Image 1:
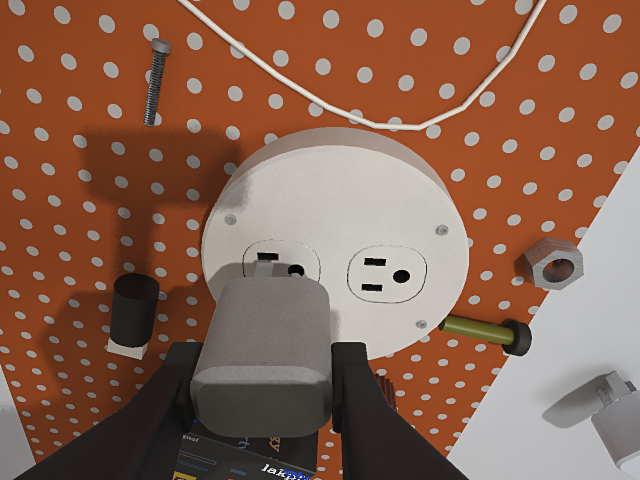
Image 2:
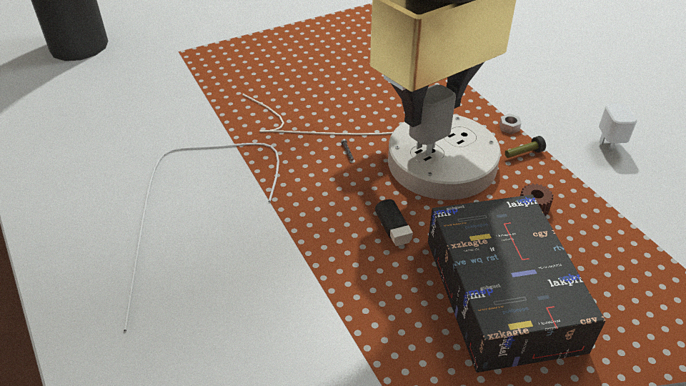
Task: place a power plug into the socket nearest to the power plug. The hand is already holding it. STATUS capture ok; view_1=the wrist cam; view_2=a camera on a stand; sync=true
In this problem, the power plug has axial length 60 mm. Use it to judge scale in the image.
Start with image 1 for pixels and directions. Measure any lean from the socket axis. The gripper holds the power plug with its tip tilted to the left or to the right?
The tip is tilted to the left.
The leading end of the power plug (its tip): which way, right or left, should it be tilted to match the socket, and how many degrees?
Right, 2°
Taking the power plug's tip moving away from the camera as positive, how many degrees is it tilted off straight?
3°
